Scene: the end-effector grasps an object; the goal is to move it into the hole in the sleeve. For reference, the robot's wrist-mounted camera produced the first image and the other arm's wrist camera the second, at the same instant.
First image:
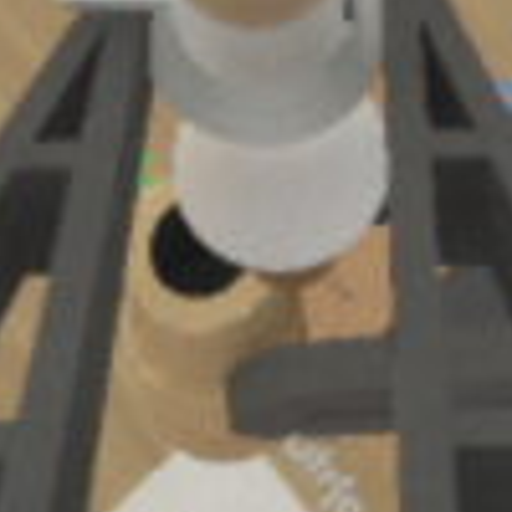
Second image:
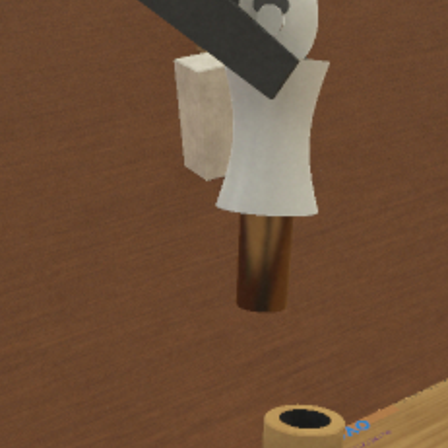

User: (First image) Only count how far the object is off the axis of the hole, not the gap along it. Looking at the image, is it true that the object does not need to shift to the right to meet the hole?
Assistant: Yes
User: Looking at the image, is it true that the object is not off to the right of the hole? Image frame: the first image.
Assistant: No
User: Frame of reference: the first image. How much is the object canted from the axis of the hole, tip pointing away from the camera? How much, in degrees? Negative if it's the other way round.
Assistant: 0
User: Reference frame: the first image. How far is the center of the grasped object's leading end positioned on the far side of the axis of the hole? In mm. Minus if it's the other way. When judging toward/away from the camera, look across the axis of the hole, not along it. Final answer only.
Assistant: -10.4
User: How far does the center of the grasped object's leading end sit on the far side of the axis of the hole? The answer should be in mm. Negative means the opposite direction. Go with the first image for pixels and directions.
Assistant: -10.4
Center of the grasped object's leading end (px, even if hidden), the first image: (290, 238)
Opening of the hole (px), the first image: (200, 245)
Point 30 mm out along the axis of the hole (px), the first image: (174, 125)
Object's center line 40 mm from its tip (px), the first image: (267, 39)
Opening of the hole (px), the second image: (305, 418)
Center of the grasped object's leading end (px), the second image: (261, 306)
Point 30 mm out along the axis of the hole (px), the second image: (316, 273)
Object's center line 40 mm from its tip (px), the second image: (275, 69)
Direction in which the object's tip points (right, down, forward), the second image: [-0.07, 0.93, 0.37]
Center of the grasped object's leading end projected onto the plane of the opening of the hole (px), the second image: (254, 432)
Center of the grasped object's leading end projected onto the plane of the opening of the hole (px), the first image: (301, 331)
